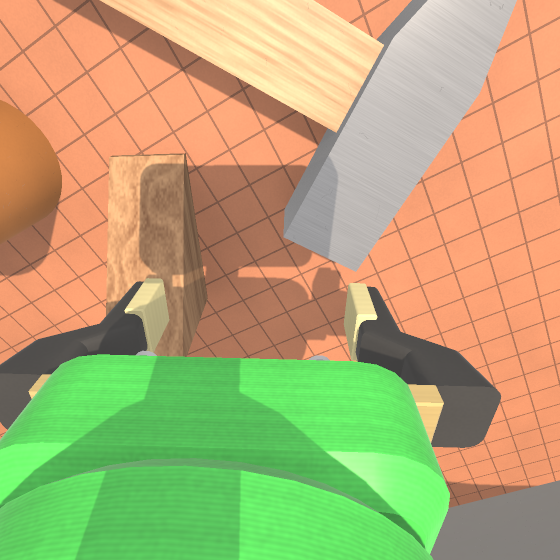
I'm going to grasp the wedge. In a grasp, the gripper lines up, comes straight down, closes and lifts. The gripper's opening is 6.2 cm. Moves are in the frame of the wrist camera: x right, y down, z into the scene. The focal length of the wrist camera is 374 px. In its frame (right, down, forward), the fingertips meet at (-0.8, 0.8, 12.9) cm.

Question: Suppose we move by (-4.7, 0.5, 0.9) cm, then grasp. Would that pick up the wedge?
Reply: No.

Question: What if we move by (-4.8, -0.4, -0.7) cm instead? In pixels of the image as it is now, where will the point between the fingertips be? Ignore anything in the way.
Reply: (106, 292)
